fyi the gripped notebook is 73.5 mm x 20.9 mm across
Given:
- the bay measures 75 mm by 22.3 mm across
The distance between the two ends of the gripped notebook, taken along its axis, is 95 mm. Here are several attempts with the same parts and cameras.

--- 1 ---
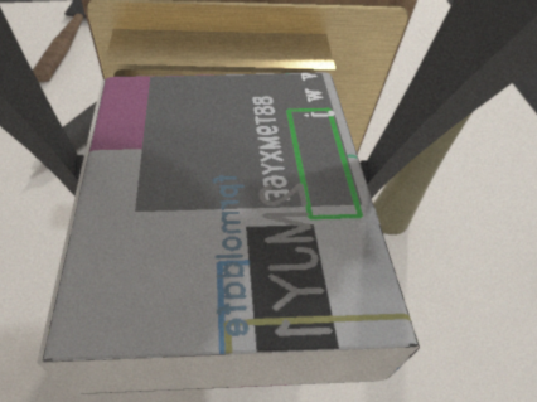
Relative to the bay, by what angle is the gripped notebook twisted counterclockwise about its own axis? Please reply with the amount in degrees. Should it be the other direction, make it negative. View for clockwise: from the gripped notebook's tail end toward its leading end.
1
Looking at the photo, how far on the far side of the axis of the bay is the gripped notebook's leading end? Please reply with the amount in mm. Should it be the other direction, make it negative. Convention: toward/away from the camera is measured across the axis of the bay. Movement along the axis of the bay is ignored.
-7
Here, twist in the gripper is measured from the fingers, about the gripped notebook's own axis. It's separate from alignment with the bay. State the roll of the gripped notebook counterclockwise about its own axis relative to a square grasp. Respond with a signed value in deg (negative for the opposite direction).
1
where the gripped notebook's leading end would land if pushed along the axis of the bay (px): (219, 83)
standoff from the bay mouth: 12 mm

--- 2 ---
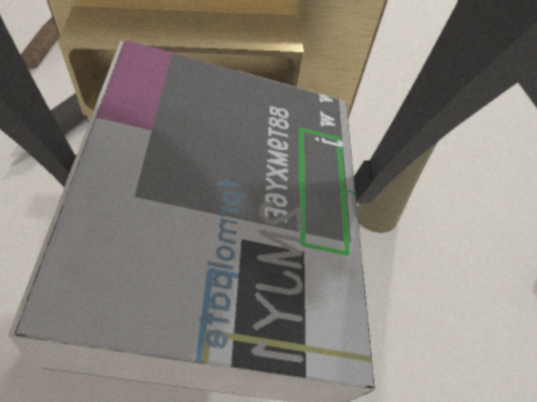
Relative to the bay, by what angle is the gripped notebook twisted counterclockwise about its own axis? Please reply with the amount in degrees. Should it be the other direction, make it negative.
-11
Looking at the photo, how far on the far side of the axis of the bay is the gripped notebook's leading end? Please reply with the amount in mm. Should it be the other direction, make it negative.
-4
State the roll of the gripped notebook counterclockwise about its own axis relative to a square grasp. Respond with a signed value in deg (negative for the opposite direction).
-11
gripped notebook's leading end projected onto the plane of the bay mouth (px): (234, 82)
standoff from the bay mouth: 10 mm

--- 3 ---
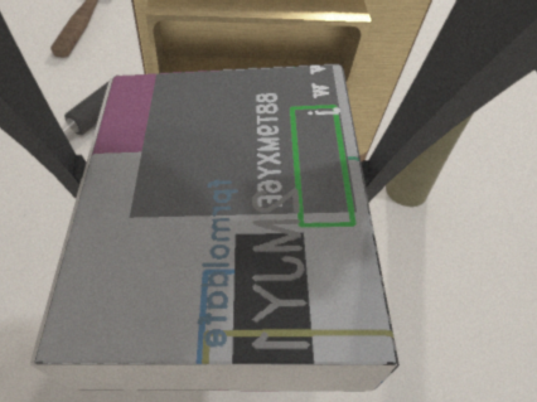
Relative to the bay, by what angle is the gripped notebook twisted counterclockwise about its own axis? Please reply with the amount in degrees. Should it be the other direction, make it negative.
5
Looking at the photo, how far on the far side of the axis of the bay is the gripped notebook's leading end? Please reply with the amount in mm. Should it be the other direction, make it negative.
-3
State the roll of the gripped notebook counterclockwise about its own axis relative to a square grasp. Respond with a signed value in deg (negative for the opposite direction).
5
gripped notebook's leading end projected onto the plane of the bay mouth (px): (227, 48)
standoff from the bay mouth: 31 mm

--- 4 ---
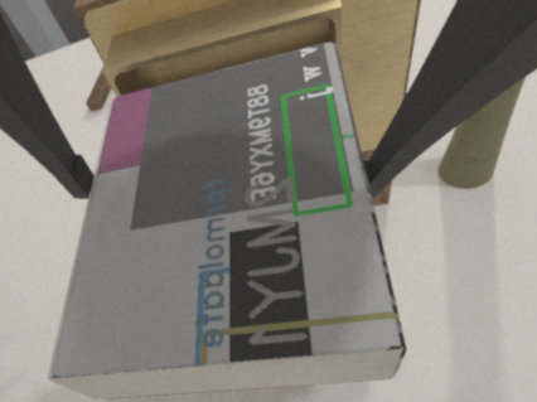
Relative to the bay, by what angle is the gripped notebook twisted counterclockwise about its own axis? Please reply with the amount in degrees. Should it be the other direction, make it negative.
0
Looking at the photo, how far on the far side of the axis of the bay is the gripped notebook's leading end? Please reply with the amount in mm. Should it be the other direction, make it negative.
0
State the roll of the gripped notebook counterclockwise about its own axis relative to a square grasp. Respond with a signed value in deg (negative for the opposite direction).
16
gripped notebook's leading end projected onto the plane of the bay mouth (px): (224, 81)
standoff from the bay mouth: 11 mm

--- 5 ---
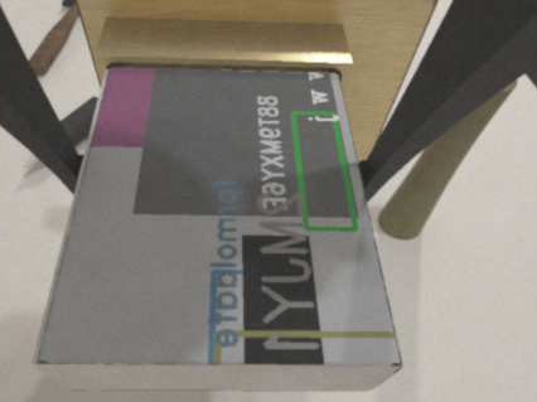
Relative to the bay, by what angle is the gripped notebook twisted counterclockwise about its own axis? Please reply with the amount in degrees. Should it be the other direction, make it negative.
0
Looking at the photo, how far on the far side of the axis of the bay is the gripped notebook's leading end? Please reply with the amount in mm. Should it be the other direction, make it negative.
0
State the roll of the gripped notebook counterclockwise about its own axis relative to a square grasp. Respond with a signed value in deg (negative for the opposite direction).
0
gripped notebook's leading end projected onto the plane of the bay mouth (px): (224, 98)
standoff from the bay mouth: 1 mm

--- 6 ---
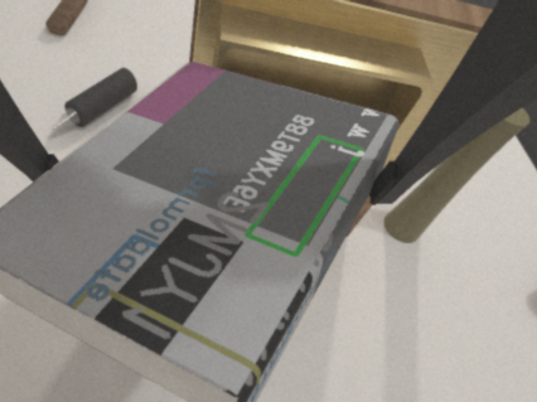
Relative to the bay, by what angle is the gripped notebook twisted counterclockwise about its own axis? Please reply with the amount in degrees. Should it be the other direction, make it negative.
14
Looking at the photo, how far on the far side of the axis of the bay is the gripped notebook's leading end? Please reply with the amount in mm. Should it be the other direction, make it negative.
-11
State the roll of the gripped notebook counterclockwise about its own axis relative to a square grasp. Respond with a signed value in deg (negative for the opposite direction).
3
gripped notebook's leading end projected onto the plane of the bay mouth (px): (278, 79)
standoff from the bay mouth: 20 mm

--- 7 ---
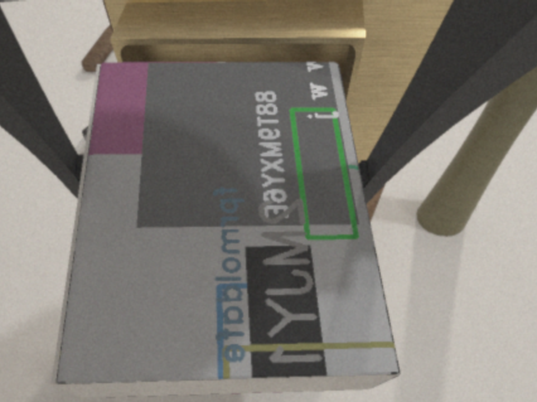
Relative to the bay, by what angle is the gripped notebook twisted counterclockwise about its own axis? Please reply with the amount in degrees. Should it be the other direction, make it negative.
-5
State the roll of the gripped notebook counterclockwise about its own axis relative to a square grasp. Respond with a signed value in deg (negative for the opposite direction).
0
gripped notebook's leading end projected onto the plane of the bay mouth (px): (223, 77)
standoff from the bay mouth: 8 mm

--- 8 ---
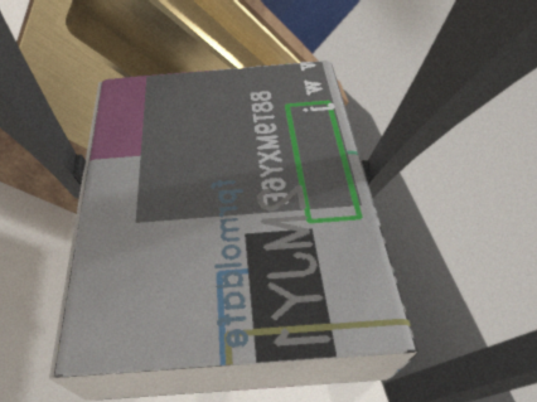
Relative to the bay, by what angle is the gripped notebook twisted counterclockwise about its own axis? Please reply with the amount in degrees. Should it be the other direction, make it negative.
43
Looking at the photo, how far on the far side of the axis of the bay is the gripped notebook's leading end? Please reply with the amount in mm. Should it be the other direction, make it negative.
3
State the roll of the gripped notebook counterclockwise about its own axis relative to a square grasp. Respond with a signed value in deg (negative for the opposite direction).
4
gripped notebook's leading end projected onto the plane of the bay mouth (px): (216, 84)
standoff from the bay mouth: 10 mm
